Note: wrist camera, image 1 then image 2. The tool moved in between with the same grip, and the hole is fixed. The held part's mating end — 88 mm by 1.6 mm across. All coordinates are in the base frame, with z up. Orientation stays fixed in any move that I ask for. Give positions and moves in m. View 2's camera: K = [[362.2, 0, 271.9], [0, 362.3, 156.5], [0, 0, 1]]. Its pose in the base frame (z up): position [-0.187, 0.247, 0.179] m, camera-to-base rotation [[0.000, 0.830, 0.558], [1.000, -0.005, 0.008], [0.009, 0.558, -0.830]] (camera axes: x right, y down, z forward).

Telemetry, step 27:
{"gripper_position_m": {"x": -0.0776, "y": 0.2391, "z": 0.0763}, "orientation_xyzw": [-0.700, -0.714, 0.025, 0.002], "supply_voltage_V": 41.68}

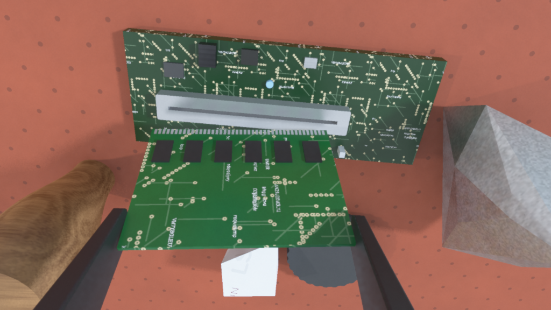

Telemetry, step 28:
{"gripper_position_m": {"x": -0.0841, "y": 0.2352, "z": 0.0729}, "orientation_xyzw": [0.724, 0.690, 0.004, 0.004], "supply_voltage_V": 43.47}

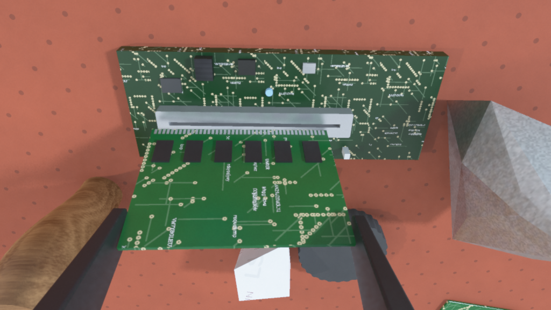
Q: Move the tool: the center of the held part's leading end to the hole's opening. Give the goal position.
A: {"x": -0.0853, "y": 0.2422, "z": 0.0692}
